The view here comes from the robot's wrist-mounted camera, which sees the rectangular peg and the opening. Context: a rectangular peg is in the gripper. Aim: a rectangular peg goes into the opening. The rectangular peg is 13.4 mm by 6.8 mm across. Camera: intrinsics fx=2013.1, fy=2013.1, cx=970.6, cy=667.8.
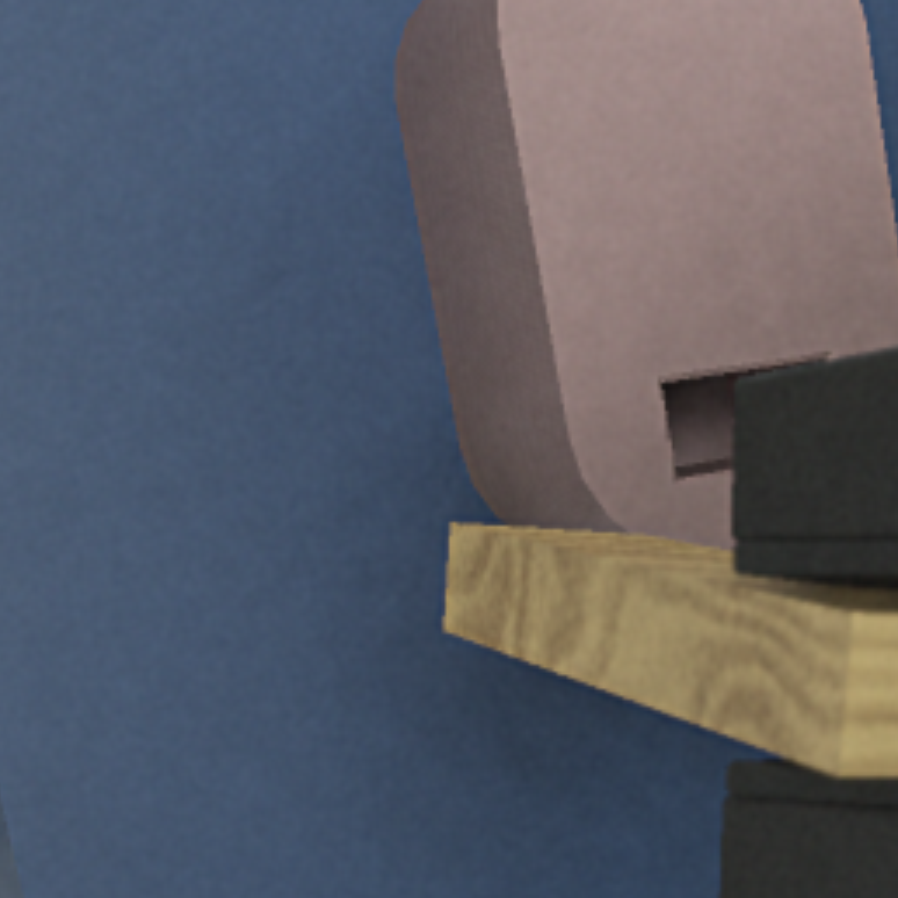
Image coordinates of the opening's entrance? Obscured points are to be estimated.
[755, 417]
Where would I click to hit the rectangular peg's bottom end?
[548, 581]
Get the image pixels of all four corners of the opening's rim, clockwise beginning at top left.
[663, 382], [828, 357], [842, 450], [679, 478]
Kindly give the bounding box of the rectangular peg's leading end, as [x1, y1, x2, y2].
[443, 522, 648, 637]
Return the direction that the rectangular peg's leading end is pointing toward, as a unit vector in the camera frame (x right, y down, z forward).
[-0.53, -0.13, 0.84]
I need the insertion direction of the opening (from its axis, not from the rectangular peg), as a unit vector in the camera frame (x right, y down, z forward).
[-0.52, -0.07, 0.85]
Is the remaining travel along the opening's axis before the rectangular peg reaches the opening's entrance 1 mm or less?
No
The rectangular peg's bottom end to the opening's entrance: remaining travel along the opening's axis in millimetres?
11 mm
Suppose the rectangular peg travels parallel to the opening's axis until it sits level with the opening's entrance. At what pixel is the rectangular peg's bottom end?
[492, 576]
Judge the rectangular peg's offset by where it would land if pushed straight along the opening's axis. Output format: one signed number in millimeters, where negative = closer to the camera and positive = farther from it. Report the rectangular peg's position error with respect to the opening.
-21
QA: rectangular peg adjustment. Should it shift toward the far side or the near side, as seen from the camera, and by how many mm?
Far side, 21 mm
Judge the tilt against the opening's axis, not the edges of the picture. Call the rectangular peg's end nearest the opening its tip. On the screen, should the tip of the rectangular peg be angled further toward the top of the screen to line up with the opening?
No
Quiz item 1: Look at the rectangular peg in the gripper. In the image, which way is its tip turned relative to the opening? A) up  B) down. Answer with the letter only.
A
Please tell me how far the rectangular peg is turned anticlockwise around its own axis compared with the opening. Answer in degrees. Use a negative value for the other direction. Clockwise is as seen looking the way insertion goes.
-13
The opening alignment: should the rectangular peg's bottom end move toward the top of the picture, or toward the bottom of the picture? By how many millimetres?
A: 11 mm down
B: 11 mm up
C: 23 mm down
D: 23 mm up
B
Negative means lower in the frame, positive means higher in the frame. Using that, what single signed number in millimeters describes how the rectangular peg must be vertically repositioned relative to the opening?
+11 mm
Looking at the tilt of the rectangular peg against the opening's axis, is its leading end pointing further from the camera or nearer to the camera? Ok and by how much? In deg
1° nearer
